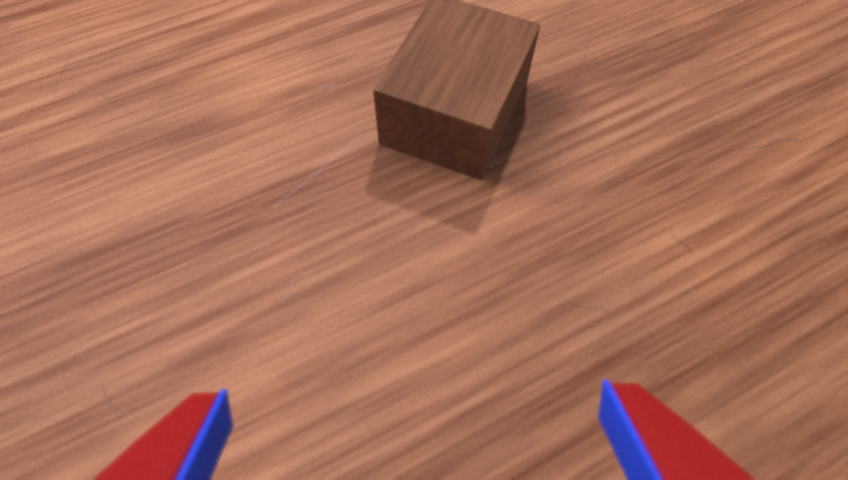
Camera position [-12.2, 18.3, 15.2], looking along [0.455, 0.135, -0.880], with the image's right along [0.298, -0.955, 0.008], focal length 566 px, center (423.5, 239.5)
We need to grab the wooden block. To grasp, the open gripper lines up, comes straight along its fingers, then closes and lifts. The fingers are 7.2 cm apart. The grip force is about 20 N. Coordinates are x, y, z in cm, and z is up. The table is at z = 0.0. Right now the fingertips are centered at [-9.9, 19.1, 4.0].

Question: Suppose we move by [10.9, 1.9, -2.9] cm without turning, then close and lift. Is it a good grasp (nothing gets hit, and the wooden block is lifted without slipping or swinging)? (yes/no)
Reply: yes

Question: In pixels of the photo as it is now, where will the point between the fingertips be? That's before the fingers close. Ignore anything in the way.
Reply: [461, 86]

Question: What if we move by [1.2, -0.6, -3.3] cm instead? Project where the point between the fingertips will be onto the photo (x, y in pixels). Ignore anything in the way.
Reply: [453, 391]
